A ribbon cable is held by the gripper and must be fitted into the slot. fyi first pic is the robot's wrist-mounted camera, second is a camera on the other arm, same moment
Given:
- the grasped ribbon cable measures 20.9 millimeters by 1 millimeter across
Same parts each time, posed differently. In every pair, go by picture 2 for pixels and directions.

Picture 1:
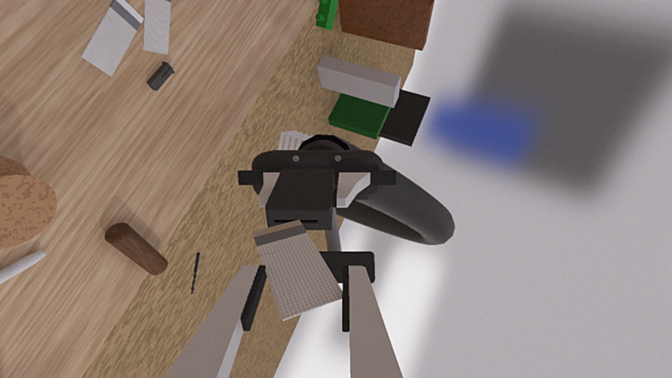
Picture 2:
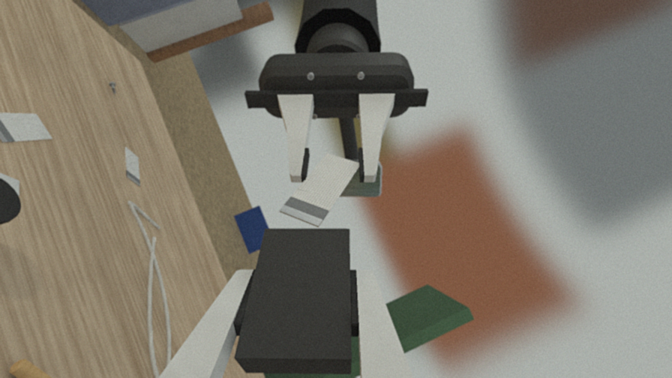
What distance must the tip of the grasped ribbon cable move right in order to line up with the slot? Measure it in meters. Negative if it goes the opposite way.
0.0038
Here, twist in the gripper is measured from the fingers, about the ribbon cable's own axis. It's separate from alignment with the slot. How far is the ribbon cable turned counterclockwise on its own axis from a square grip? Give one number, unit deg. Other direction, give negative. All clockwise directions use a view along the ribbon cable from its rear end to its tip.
0

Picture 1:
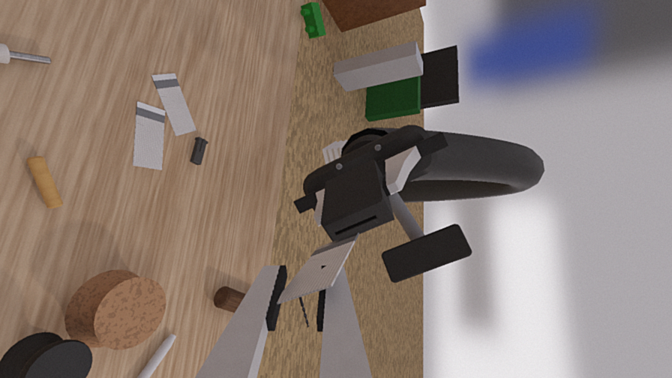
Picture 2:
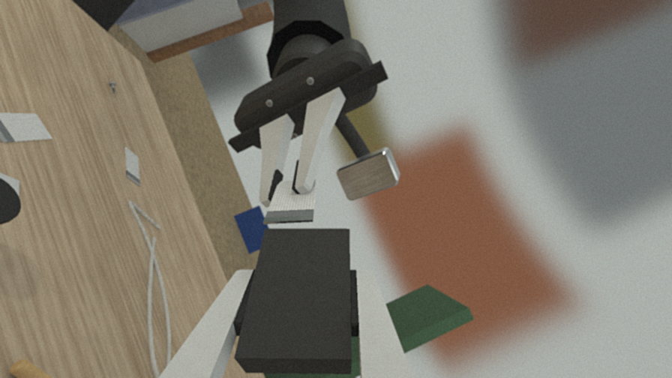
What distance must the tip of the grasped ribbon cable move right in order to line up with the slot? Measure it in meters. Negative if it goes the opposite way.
0.0076
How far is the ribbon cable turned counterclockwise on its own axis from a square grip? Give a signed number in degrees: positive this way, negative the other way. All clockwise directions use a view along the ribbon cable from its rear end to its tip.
25

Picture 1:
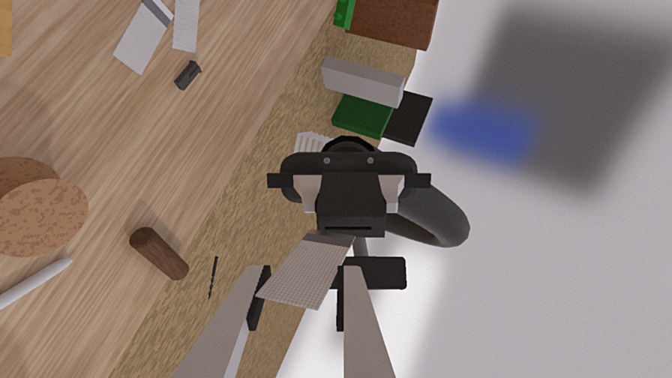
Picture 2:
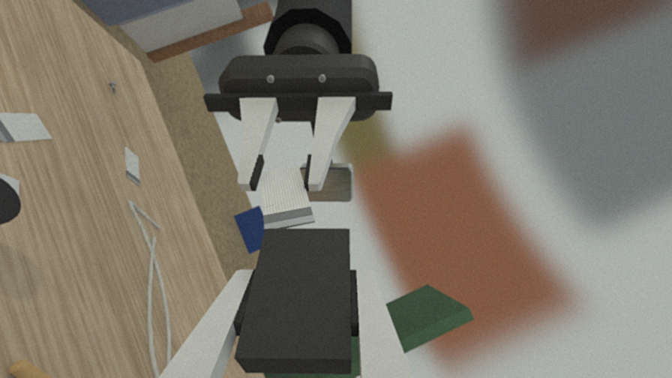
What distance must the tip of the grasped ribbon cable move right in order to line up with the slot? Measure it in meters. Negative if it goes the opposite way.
0.0065
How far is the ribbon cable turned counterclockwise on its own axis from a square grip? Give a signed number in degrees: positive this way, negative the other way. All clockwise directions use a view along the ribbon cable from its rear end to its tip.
-1

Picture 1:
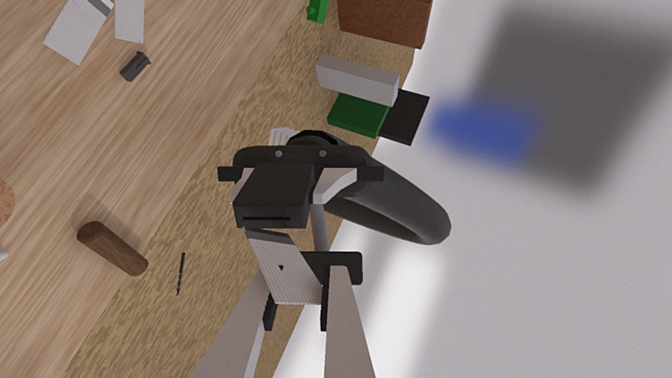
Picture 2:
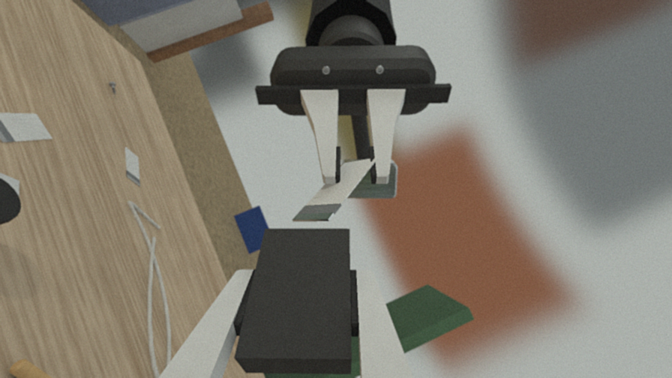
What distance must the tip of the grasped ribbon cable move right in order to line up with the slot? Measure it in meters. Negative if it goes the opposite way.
-0.0010
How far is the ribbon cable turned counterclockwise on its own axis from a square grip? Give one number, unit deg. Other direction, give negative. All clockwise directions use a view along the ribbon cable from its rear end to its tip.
-28

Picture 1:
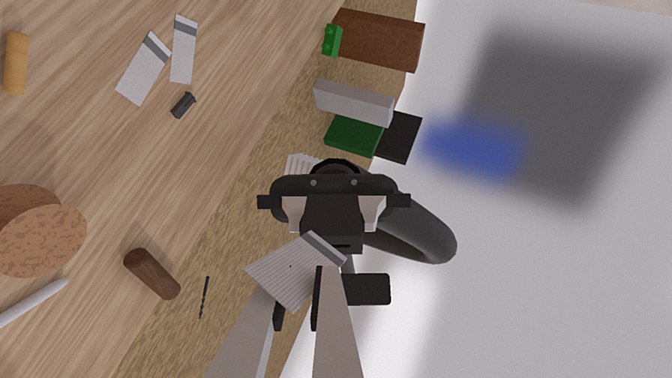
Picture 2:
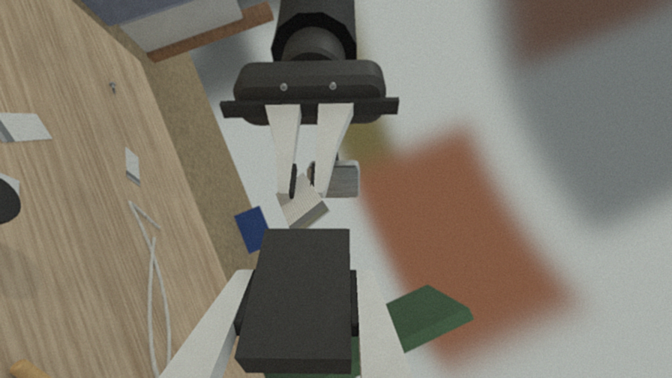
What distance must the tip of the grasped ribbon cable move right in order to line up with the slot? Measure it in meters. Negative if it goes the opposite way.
-0.0023
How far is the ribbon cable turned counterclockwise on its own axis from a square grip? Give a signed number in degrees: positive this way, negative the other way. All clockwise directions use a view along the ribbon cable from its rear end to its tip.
-32
